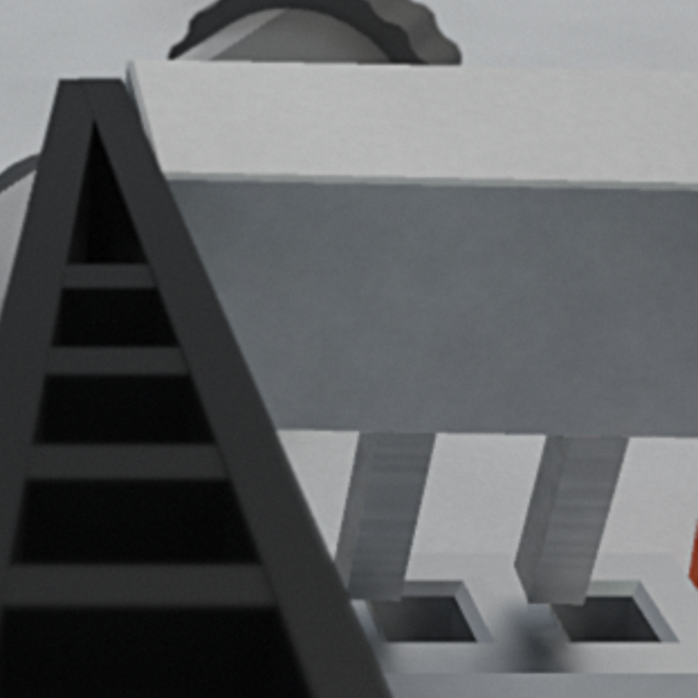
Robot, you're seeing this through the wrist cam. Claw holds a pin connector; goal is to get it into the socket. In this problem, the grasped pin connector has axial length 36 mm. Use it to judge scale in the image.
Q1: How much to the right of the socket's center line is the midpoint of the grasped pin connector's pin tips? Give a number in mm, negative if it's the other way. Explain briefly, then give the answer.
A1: Bottom at [366, 581], socket at [423, 610]
Gap along the axis ≈ 2.4 mm
Pushed straight in, it lands at [363, 611]
Its miss has a component of 59.8 px to the left
Scale that way ≈ 15.75 px/mm
Offset = 59.8 / 15.75 = 3.8 mm
=> -3.8
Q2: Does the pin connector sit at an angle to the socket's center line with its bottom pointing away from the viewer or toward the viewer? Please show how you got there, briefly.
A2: If it were straight, the pin connector would be seen about 59° from end-on
It's seen about 49° from end-on
Its tail end leans 59 - 49 = 10° toward the viewer, so its bottom points away from the viewer
=> Away
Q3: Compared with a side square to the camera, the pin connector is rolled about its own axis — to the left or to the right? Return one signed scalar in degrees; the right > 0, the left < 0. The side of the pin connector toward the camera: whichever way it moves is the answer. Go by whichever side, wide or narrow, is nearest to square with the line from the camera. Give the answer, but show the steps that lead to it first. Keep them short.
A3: Across its bottom, its midline runs from [157, 577] to [575, 585]
Square to the camera, that would run from [160, 528] to [584, 636]
So it's rolled about 20° to the right
=> 20
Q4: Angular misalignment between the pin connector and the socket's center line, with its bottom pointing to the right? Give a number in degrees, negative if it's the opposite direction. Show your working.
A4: Bottom at [366, 581]
30 mm back along its center line: [446, 200]
If it were straight, that would be at [410, 157]
The difference has a component of 40.5 px to the right
At about 17.35 px/mm, that's 40.5 / 17.35 = 2.3 mm
Its tail end leans asin(2.3 / 30) = 4° that way, so its bottom points to the left
=> -4
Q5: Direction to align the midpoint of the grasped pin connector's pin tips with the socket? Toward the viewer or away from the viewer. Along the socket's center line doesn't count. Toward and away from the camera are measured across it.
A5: Away
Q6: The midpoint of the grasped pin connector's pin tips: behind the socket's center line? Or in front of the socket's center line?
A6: In front
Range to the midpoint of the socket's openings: 15.5 cm
